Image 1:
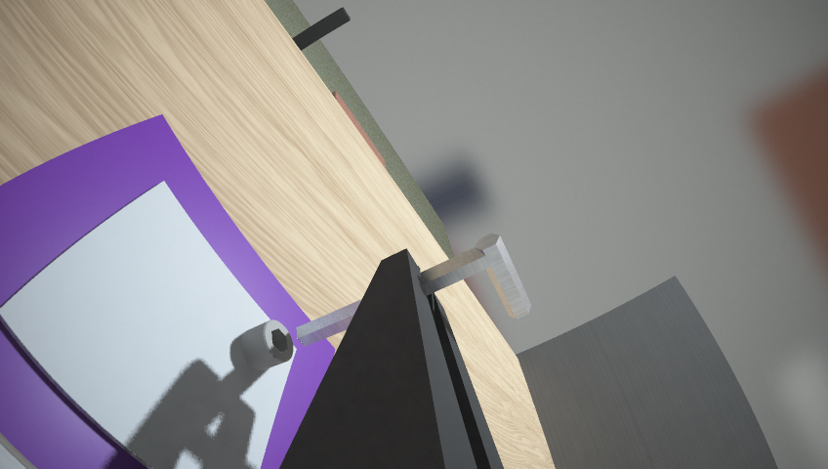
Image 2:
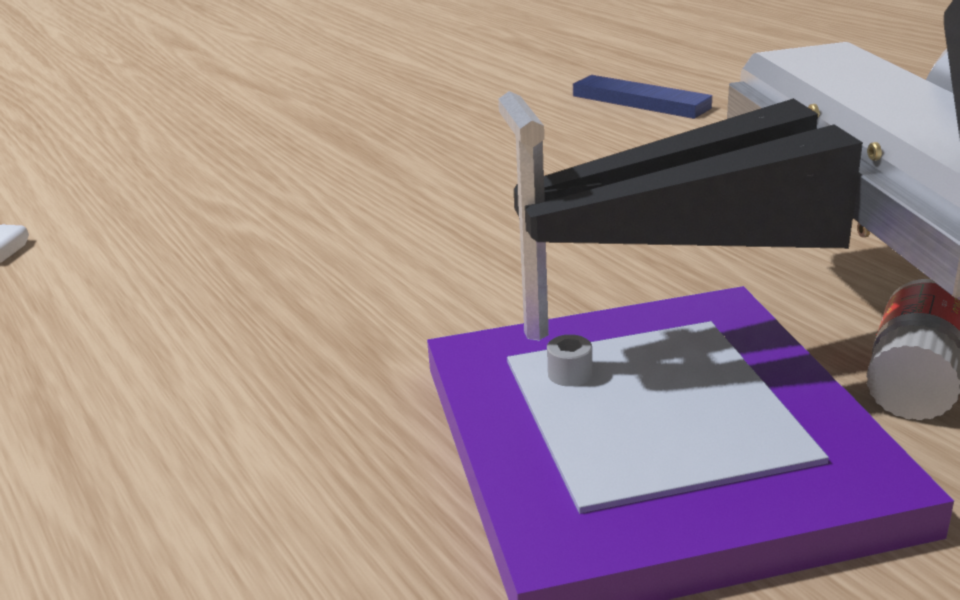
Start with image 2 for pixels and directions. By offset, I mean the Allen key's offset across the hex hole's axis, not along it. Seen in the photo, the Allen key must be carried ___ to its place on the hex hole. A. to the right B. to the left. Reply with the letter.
A
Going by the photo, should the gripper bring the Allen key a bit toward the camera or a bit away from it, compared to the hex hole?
A bit toward the camera, 4.2 mm.
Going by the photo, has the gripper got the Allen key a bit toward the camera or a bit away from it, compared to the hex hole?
A bit away from the camera, 4.2 mm.
